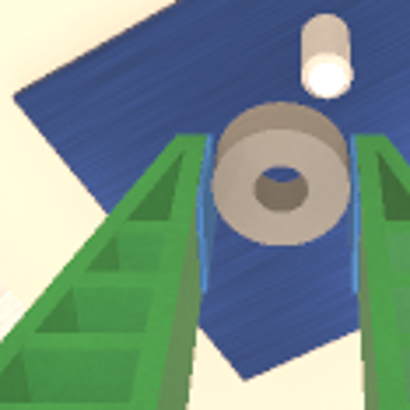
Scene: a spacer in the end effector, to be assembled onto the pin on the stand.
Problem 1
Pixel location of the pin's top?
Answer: (326, 79)

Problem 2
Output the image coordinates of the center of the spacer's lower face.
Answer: (282, 159)

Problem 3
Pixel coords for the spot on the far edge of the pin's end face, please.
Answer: (326, 95)

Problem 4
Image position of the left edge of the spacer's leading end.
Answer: (216, 159)

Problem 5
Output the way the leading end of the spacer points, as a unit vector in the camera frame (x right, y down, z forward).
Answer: [0.00, -0.51, 0.86]

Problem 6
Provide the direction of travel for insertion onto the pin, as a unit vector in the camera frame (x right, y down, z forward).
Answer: [0.00, -0.51, 0.86]

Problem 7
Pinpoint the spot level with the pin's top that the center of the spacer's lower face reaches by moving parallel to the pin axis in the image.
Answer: (282, 157)

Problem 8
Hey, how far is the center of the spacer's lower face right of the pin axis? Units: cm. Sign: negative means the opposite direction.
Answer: -0.69

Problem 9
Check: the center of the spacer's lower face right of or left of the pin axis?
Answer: left

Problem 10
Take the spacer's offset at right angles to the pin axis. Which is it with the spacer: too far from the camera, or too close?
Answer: Too far from the camera, 14.0 mm.

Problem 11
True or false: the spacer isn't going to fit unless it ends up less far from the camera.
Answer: True

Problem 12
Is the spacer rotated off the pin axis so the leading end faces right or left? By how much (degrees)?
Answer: 0.0 degrees

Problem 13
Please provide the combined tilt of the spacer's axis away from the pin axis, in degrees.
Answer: 0.0
